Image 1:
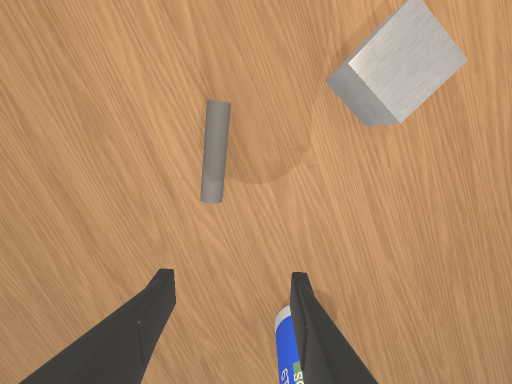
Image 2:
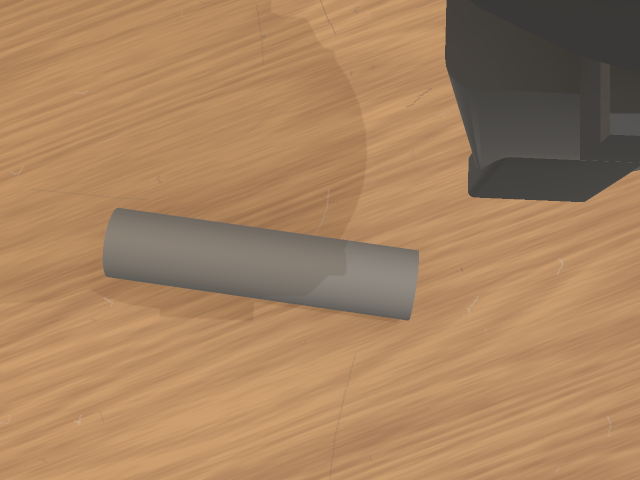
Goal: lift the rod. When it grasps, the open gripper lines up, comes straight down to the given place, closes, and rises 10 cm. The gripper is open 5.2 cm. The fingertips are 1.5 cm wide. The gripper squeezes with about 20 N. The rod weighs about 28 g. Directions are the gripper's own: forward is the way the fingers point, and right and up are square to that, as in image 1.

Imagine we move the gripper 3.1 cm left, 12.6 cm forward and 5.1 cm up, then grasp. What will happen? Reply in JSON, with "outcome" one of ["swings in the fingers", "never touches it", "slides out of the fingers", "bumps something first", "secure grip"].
{"outcome": "secure grip"}
